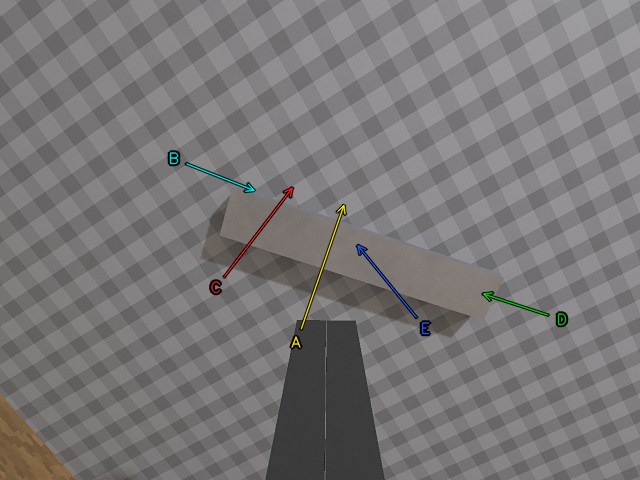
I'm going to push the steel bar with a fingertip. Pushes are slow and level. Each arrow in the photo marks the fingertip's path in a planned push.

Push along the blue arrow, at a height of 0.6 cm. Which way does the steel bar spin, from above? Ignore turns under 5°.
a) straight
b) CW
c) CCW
c
